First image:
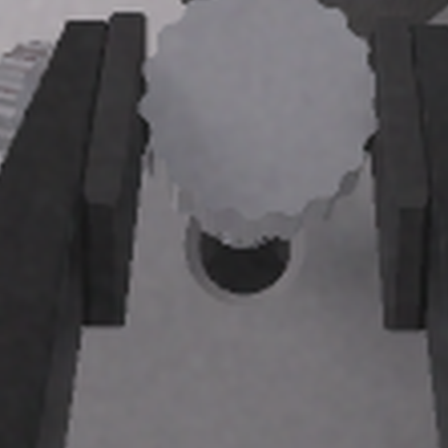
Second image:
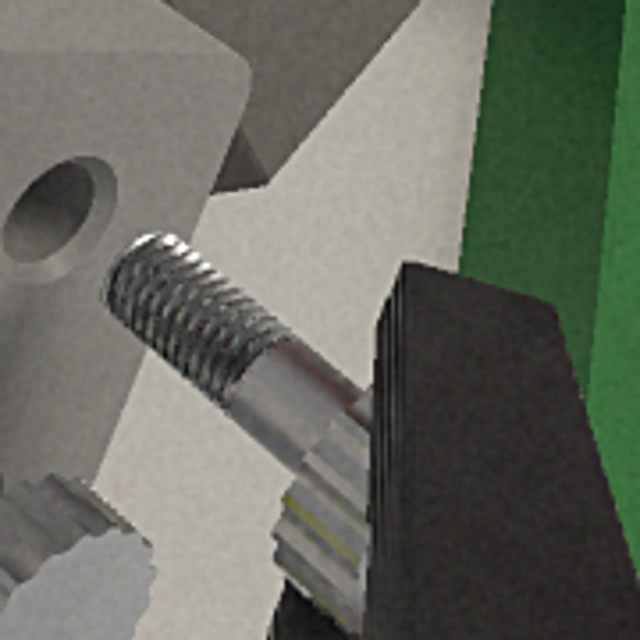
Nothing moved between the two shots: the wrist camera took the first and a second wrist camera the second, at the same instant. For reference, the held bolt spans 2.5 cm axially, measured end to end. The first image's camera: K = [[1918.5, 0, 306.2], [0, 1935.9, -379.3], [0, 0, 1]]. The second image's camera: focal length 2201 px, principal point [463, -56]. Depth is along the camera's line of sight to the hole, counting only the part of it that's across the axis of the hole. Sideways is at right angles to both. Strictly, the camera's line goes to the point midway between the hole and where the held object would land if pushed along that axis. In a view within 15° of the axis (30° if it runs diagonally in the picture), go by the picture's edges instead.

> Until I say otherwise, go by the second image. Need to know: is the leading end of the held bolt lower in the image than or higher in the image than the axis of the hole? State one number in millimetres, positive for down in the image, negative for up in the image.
-0.6
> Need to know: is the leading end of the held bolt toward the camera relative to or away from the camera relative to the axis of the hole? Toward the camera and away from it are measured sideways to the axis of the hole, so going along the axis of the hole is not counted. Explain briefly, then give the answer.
The second image: leading end at [138, 270], hole at [59, 221]
The first image: leading end at [244, 206], hole at [245, 242]
Let g be the gap along the axis, d the offset away from the second image's camera, and s the offset downward in the second image
s ≈ -0.6 mm
In the second image it looks 5.4 mm out along the axis: 0.8 g + 0.6 d = 5.4
In the first image it looks 2.4 mm out along the axis: 0.23 g + 0.79 d - 0.56 s = 2.4
Solving: g = 6.1 mm, d = 0.8 mm
=> away
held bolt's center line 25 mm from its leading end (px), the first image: [260, 97]
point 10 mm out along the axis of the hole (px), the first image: [244, 207]
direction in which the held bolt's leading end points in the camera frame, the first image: [-0.07, 0.52, 0.85]
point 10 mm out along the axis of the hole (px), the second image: [169, 309]
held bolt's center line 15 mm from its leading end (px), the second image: [313, 419]
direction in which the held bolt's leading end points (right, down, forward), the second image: [-0.71, -0.47, 0.52]
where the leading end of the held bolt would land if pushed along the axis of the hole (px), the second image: [72, 218]
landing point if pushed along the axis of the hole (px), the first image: [244, 228]
